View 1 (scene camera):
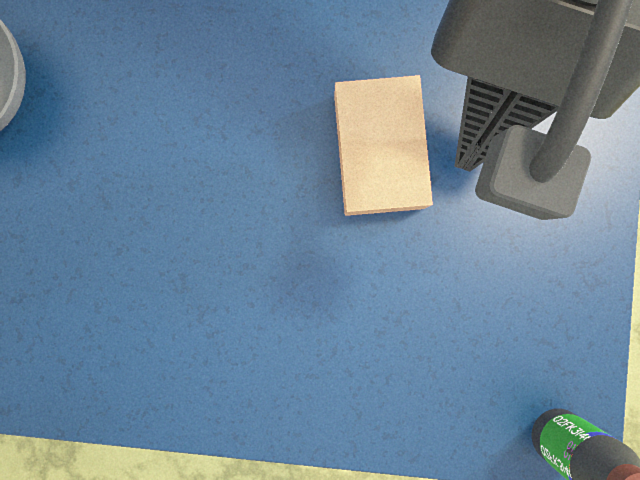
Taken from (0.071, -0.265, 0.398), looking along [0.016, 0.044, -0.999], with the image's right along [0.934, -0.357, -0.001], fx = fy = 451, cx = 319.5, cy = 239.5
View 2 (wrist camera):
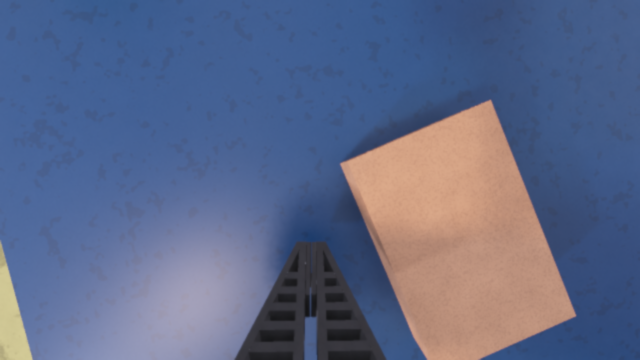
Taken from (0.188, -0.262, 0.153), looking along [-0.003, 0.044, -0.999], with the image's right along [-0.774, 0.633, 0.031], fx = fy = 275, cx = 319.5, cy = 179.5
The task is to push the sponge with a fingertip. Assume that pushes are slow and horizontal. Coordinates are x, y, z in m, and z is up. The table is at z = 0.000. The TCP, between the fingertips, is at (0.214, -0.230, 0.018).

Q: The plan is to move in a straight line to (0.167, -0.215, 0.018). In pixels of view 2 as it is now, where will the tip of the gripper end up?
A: (403, 215)

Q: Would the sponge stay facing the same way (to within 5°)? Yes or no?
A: No
